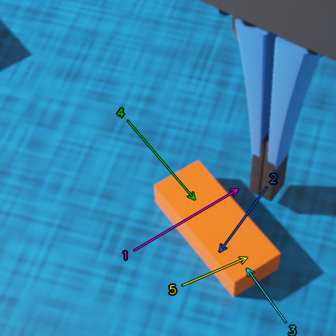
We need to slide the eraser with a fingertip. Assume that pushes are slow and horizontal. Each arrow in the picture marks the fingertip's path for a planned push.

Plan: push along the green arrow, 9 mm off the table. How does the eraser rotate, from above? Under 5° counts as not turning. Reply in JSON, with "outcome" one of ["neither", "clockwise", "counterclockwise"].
{"outcome": "neither"}
